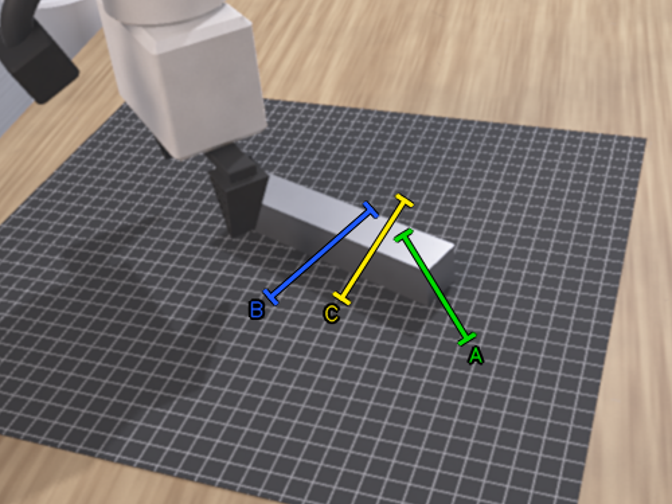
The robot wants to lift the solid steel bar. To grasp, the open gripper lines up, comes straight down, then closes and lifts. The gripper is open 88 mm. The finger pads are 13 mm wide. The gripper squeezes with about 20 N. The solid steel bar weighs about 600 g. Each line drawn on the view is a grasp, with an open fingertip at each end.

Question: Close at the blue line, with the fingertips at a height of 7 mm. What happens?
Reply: It's held firmly, and lifts cleanly.
